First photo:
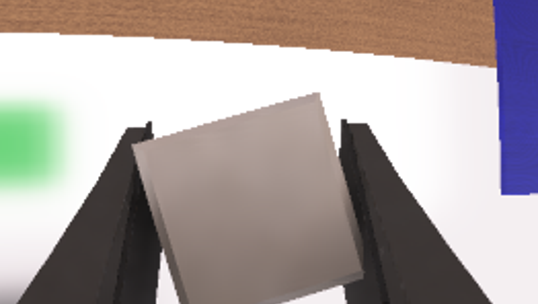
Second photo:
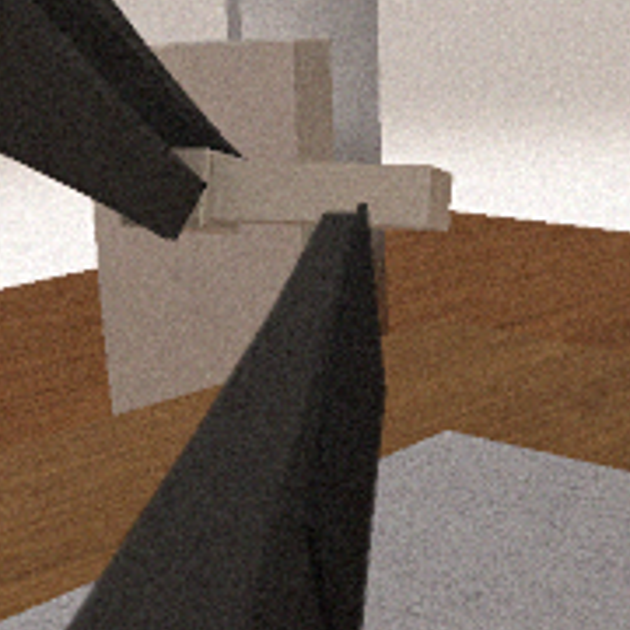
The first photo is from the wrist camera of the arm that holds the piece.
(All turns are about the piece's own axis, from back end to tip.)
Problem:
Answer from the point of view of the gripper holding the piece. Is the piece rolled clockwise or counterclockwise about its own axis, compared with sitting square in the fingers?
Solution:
Counterclockwise
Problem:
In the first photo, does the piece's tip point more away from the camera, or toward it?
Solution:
Away
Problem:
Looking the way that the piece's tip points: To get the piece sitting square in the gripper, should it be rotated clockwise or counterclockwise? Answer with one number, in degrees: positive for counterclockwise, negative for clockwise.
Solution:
-15.2
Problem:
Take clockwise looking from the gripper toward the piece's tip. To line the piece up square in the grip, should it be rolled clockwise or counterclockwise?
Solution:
Clockwise
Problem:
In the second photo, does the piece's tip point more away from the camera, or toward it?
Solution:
Toward
